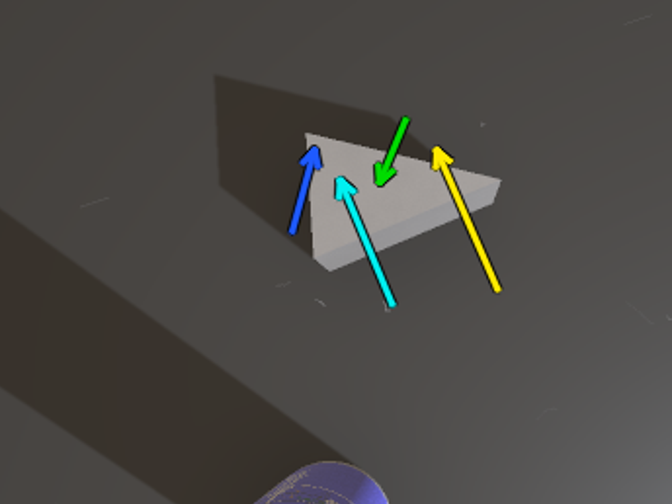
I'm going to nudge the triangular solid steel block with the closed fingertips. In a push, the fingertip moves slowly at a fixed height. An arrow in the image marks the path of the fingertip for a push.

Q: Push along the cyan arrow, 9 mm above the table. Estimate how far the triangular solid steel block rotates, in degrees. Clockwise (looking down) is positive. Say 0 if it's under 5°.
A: 42
